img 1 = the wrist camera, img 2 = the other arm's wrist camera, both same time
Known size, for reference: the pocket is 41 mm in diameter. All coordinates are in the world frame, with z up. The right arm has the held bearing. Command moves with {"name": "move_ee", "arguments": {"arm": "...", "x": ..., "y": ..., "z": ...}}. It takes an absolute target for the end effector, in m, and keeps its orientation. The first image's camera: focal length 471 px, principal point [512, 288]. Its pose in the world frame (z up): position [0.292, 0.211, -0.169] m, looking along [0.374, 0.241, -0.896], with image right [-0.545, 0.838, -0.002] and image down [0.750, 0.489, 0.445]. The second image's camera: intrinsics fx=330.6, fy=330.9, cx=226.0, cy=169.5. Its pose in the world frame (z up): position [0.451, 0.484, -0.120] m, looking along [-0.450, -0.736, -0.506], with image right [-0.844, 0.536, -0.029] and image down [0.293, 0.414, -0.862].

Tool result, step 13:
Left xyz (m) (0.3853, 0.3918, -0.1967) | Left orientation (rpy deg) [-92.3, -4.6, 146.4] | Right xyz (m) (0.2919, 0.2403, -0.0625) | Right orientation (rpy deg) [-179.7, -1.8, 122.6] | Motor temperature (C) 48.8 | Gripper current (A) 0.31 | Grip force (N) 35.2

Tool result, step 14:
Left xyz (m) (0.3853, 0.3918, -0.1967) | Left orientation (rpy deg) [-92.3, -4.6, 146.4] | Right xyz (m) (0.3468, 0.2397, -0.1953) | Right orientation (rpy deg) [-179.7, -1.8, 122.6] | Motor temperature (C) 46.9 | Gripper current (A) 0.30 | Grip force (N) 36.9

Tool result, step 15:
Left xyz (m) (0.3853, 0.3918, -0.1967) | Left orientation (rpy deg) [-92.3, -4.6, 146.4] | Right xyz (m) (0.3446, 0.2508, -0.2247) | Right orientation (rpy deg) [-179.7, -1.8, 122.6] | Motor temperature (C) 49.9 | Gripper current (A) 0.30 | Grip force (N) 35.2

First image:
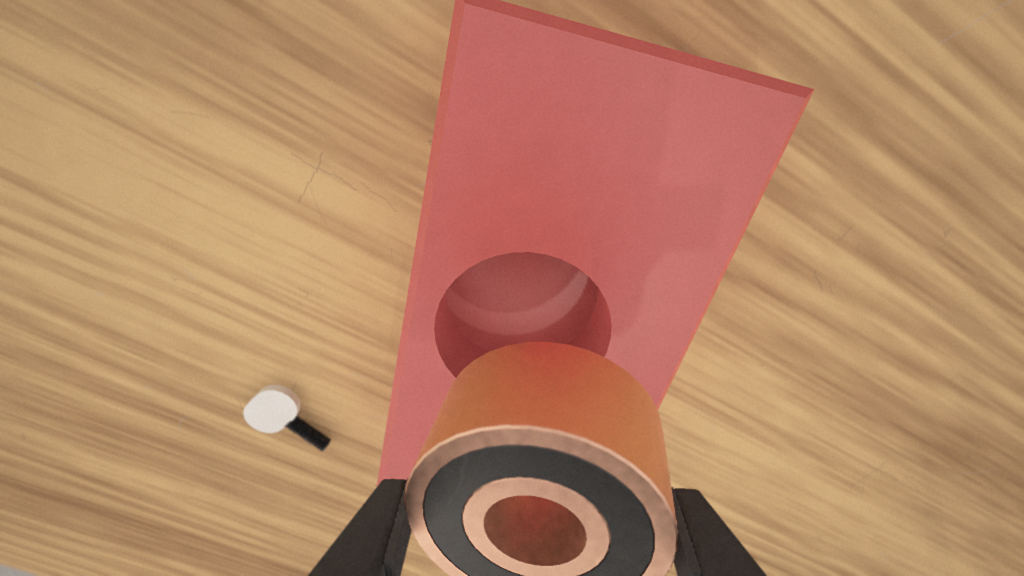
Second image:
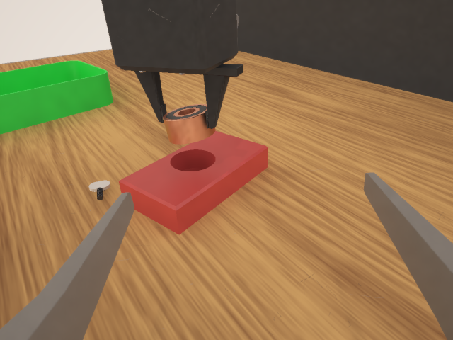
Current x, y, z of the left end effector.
(0.3853, 0.3918, -0.1967)
